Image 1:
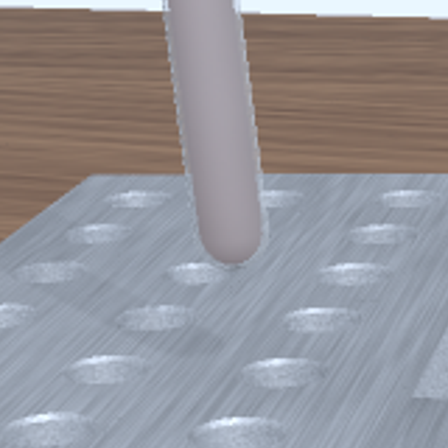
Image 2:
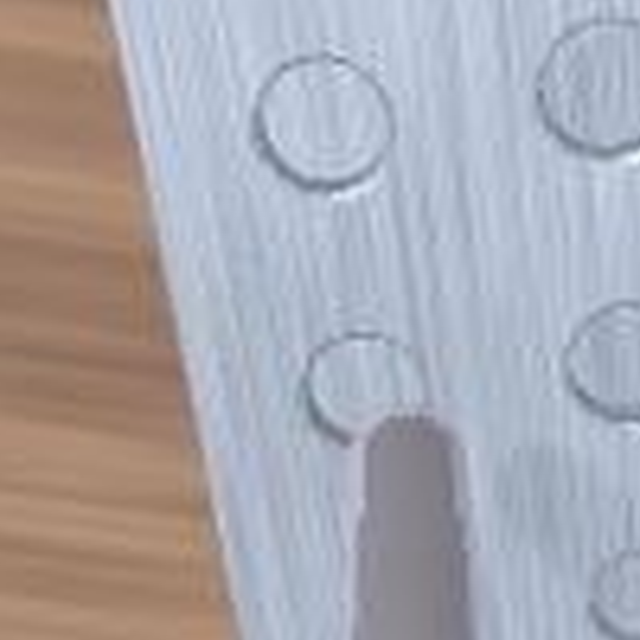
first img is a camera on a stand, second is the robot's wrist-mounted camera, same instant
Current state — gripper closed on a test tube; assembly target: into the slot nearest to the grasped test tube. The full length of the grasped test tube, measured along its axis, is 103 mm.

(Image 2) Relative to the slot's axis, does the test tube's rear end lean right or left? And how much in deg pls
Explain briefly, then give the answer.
Tip at [407, 441]
30 mm back along its center line: [411, 582]
If it were straight, that would be at [387, 588]
The difference has a component of 22.7 px right
At about 12.04 px/mm, that's 22.7 / 12.04 = 1.9 mm
Its rear end leans asin(1.9 / 30) = 4° that way, so its tip points left
So: right, 4°
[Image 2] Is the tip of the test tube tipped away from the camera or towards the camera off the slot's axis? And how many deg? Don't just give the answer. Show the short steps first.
Tip at [407, 441]
30 mm back along its center line: [411, 582]
If it were straight, that would be at [387, 588]
The difference has a component of 9.1 px towards the camera
At about 10.73 px/mm, that's 9.1 / 10.73 = 0.8 mm
Its rear end leans asin(0.8 / 30) = 2° that way, so its tip points away from the camera
So: away, 2°
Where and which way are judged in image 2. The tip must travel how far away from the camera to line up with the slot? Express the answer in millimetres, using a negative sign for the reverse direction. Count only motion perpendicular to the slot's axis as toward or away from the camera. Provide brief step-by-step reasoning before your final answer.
Image 2: tip at [407, 441], slot at [364, 398]
Image 1: tip at [236, 268], slot at [282, 372]
Let g be the gap along the axis, d the offset away from image 2's camera, and s the offset to the right in image 2
s ≈ 4.9 mm
In image 2 it looks 3.1 mm out along the axis: 0.39 g + 0.92 d - 0.03 s = 3.1
In image 1 it looks 15.4 mm out along the axis: 0.95 g + 0.26 d + 0.15 s = 15.4
Solving: g = 16.4 mm, d = -3.4 mm
So: +3.4
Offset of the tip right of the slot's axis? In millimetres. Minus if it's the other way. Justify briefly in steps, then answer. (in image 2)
Tip at [407, 441], slot at [364, 398]
Gap along the axis ≈ 16.2 mm
Pushed straight in, it lands at [416, 375]
Its miss has a component of 47.7 px right
Scale that way ≈ 9.79 px/mm
Offset = 47.7 / 9.79 = 4.9 mm
So: +4.9
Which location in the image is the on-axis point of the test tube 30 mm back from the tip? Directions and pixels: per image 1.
[209, 67]
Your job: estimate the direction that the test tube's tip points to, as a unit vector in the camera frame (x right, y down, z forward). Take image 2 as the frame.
[0.00, -0.55, 0.83]
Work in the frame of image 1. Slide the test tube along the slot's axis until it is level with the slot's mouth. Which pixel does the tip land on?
[242, 375]
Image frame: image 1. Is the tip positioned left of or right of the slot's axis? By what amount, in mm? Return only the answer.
left, 5.9 mm
